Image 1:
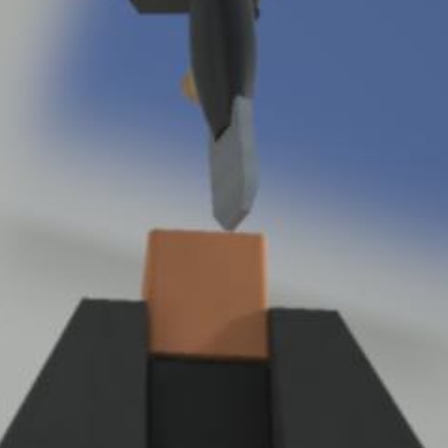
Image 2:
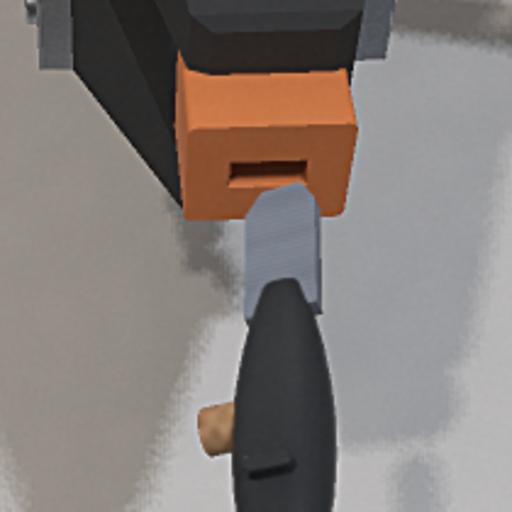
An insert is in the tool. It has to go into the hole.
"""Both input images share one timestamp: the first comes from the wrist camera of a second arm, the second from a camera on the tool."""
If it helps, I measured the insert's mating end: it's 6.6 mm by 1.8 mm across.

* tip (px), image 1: (237, 220)
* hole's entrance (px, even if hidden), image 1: (198, 275)
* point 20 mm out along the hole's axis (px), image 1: (198, 124)
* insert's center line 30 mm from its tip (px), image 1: (221, 32)
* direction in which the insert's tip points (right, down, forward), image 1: [-0.04, 0.82, -0.57]
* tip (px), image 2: (282, 190)
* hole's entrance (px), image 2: (268, 174)
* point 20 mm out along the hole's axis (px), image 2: (290, 325)
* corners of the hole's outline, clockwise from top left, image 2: (231, 164), (308, 161), (305, 183), (229, 186)
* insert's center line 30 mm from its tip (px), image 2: (283, 450)
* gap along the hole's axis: 7 mm
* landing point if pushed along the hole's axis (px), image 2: (274, 140)
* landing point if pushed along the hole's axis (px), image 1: (238, 276)

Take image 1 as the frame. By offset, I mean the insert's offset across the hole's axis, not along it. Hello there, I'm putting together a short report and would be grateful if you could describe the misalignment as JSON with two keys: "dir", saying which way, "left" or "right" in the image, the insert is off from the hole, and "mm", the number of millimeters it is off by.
{"dir": "right", "mm": 4}

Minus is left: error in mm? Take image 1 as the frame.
4 mm

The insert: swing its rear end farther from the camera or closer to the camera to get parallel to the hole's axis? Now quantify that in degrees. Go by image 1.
closer, 5.4°

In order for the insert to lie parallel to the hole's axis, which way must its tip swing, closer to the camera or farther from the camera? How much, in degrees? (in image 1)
farther, 5.4°

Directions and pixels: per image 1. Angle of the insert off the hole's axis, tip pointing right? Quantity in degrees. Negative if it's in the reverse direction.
+2.5

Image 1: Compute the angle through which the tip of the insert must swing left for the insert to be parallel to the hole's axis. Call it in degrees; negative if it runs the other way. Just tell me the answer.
+2.5

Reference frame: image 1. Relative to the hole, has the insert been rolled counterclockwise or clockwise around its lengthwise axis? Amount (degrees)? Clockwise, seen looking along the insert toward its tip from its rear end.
counterclockwise, 23.6°

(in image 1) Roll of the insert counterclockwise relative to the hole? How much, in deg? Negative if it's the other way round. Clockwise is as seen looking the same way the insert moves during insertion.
+23.6
